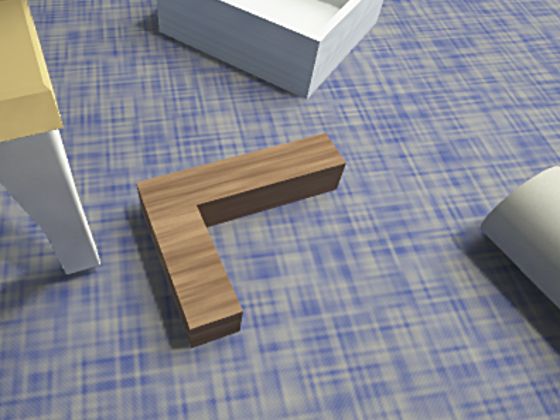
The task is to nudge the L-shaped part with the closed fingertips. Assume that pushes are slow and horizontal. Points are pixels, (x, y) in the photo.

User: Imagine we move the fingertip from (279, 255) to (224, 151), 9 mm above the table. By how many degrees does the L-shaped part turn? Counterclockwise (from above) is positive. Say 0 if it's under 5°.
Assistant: 21
